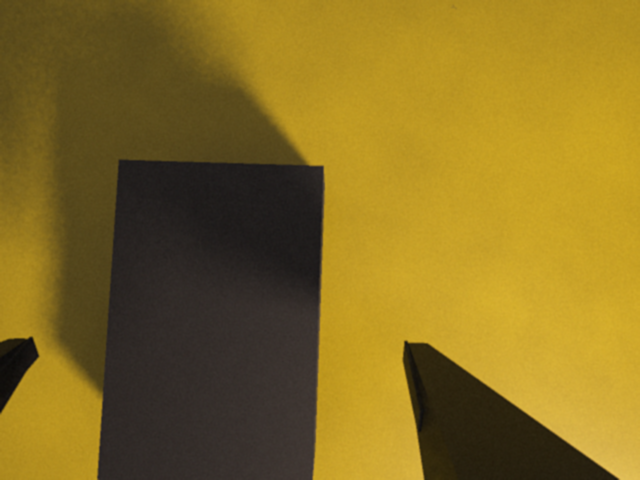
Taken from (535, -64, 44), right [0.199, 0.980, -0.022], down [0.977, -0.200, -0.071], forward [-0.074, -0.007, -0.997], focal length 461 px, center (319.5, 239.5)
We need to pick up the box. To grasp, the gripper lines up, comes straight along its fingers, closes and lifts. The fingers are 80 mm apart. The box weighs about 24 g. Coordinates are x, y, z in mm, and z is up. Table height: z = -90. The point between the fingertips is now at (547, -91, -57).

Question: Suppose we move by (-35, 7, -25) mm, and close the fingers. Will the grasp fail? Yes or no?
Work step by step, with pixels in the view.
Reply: Open fingertips: (97, 202) and (385, 203)
Their height above the table: 8 mm
Way in: clear.
The fingers overlap it by 22 mm from their tips.
Width at the pads: 49 mm
Once gripped, the pads press on it head-on.
Weight: about 24 g
Center of mass: (224, 314)
The pads can hold that.
Answer: No

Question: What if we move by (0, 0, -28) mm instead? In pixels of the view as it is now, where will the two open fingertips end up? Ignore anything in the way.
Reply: (98, 330) and (386, 333)
